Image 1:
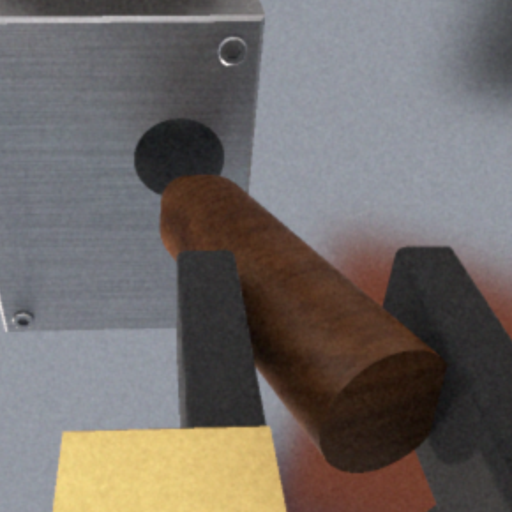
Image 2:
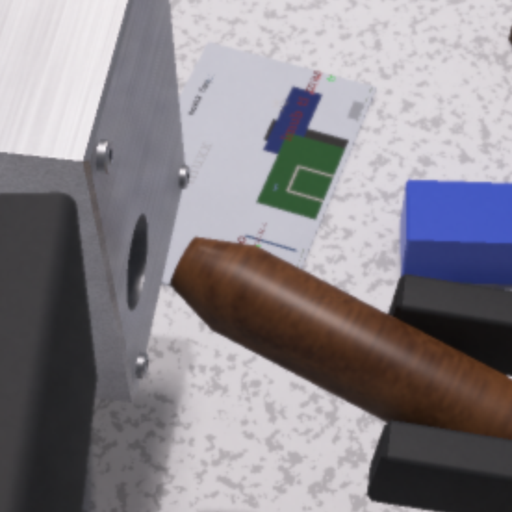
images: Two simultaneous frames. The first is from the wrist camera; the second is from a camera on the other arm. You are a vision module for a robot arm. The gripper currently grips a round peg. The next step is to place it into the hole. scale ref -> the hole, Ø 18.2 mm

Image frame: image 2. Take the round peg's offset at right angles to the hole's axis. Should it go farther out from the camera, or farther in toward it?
Farther out from the camera, 3.4 mm.
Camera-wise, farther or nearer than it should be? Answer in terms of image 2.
Nearer
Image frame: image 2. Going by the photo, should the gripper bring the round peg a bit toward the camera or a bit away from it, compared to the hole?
A bit away from the camera, 3.4 mm.
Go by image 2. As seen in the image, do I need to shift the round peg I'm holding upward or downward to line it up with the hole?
downward
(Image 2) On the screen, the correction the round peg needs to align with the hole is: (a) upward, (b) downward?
(b) downward
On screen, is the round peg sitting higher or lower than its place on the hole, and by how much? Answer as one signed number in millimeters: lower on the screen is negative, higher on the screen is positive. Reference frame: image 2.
+1.2 mm
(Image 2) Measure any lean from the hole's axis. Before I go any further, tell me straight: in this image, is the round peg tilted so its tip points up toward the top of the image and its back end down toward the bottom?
Yes
